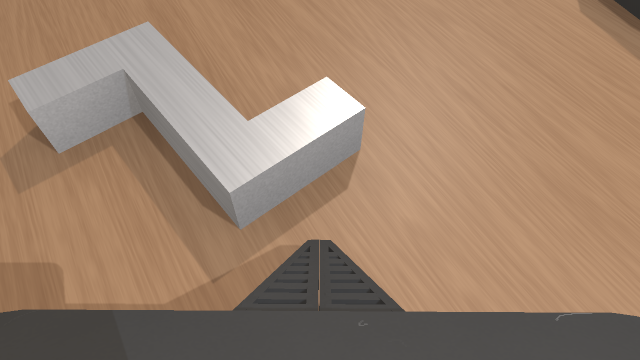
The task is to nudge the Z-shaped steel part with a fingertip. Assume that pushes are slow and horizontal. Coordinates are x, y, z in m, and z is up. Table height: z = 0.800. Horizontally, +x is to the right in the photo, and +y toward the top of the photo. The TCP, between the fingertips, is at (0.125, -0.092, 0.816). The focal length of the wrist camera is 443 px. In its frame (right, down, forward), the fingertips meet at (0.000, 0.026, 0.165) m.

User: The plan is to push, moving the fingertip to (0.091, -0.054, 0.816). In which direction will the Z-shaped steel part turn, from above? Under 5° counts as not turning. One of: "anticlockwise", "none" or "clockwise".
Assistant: none

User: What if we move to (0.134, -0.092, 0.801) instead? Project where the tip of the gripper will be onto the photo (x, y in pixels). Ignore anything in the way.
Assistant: (342, 268)

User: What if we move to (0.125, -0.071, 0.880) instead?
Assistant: (319, 82)
